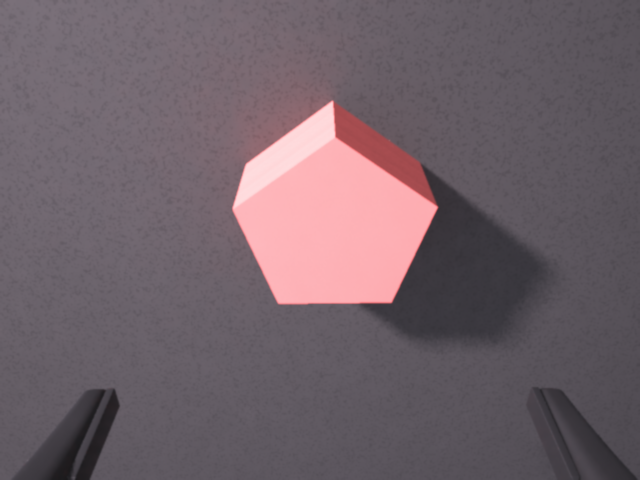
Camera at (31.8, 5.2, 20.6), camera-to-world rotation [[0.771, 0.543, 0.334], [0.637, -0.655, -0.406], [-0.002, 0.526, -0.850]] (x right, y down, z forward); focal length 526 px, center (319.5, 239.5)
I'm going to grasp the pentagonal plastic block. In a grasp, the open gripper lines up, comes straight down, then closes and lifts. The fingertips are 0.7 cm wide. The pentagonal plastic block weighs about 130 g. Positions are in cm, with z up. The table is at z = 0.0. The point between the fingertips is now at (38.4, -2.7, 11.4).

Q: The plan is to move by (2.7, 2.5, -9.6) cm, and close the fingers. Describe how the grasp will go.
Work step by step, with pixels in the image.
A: Open fingertips: (286, 208) and (542, 207)
Their height above the table: 1.8 cm
Way in: a finger hits the pentagonal plastic block at (283, 241).
Answer: A finger hits the pentagonal plastic block on the way in.

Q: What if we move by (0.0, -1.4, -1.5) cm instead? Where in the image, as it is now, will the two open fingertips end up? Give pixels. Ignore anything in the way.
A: (112, 381) and (470, 380)

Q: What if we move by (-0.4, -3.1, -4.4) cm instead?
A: (105, 340) and (404, 339)

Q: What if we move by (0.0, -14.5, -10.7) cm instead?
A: (53, 384) and (245, 384)
